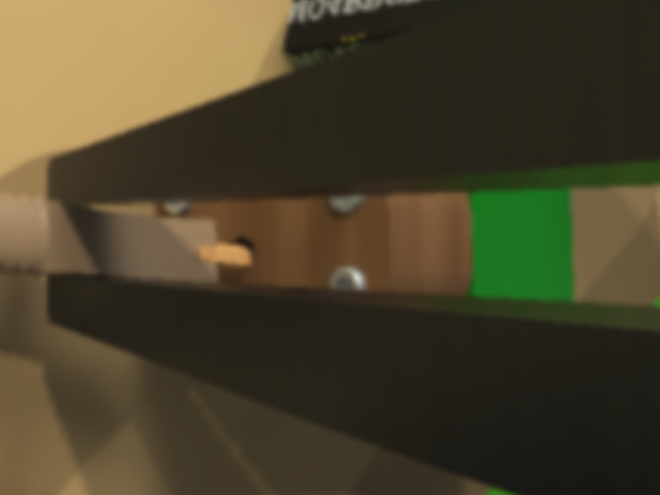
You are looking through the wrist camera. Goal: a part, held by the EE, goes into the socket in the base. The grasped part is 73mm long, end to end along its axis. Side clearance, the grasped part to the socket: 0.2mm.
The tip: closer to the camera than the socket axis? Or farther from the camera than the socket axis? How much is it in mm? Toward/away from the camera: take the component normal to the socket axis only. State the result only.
Closer, 0.7 mm
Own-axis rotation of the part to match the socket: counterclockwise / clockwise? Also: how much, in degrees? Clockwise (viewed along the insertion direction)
Unclear from this view: probably between 31 degrees clockwise and 3 degrees counterclockwise. A closer look or another angle would help.
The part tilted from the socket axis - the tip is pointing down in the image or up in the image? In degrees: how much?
Down, 6 degrees
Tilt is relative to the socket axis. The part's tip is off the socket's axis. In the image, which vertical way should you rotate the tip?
Up
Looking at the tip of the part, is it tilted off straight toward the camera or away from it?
Toward
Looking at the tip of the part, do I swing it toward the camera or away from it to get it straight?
Away
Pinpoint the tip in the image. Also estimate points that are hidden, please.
(243, 260)
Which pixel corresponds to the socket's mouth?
(241, 251)
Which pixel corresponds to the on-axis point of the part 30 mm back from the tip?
(51, 238)
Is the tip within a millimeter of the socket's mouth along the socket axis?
Yes
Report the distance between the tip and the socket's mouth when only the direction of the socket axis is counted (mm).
0.5 mm
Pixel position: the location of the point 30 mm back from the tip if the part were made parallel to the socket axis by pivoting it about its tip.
(81, 260)
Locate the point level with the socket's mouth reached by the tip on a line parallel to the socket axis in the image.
(245, 260)
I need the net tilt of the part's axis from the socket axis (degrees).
14 degrees
